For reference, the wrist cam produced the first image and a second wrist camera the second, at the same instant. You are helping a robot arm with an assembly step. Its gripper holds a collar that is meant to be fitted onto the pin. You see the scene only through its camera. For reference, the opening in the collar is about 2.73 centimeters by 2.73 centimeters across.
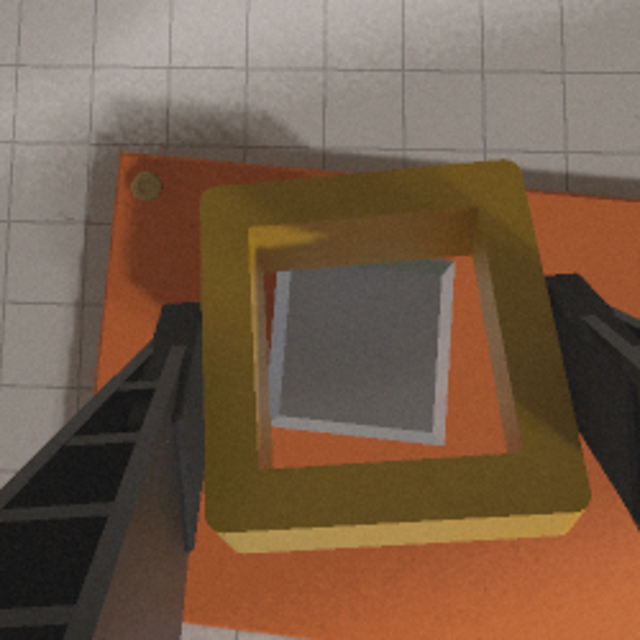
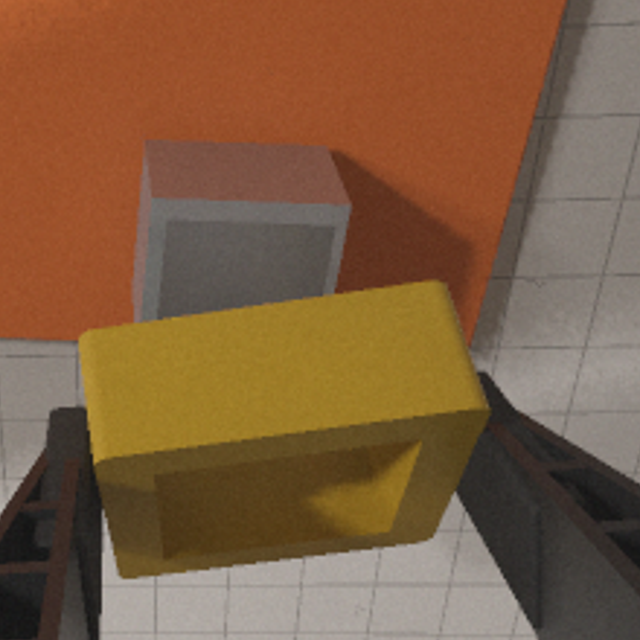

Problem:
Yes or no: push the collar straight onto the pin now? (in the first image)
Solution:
No. Swing the collar's rear end 5° right and 25° down in the image, pivoting on its leading end. Turn it 10° clockwise, as seen from its rear end. Move the collar 0.9 mm left. Then push it straight on.
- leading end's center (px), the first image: (378, 369)
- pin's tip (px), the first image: (361, 345)
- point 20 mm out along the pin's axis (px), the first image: (371, 368)
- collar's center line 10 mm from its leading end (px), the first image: (375, 344)
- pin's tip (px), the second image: (241, 292)
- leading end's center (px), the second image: (254, 386)
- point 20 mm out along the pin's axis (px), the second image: (261, 385)
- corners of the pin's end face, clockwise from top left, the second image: (166, 219), (336, 225), (310, 361), (153, 354)
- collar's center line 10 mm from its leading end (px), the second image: (271, 464)
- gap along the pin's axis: 20.4 mm
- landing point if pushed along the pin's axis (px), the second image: (234, 292)
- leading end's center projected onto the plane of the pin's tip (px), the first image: (367, 345)
